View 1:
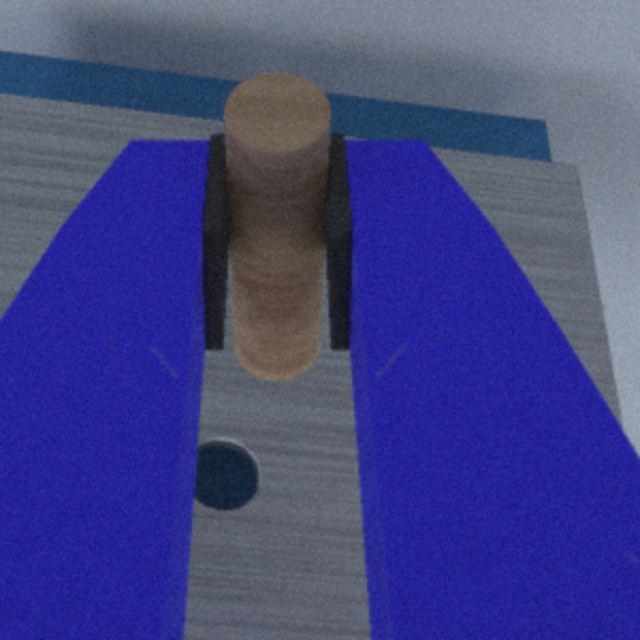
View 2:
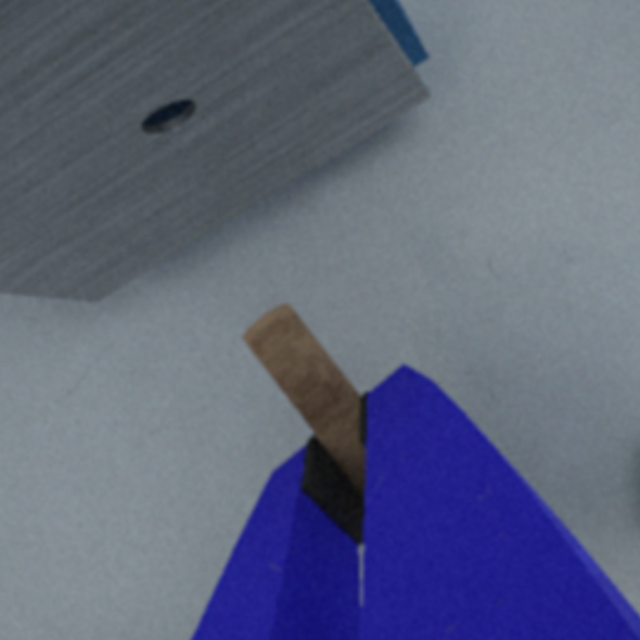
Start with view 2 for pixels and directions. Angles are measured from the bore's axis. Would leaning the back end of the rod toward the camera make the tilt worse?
Yes
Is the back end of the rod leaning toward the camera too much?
Yes
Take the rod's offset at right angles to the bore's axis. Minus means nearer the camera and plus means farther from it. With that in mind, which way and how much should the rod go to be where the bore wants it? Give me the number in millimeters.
+3.1 mm
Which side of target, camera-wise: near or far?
Near.
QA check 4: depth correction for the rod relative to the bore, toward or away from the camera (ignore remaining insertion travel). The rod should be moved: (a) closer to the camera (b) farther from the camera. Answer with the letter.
b
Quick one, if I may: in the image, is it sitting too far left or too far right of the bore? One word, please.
left
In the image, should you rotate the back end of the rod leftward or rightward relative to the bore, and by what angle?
Leftward, 10°
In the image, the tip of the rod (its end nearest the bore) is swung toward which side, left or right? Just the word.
left
